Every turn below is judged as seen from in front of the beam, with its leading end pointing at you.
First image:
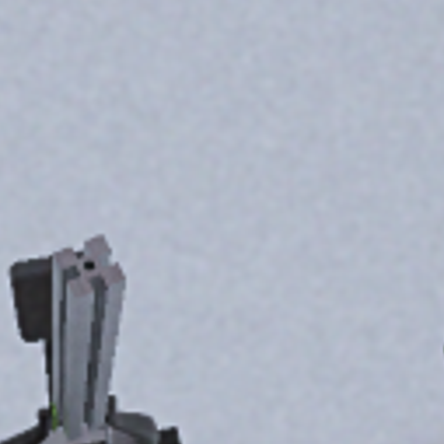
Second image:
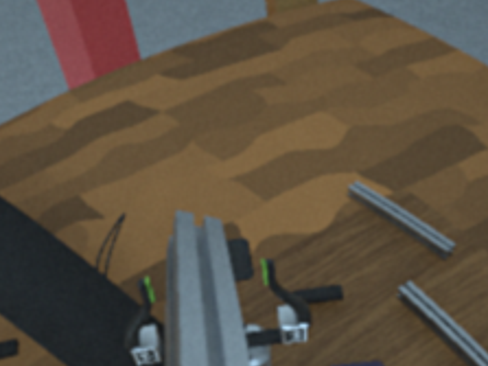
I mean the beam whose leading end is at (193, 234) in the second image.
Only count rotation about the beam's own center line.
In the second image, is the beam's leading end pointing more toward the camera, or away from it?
away
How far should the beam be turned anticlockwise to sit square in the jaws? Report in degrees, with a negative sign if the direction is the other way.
-12
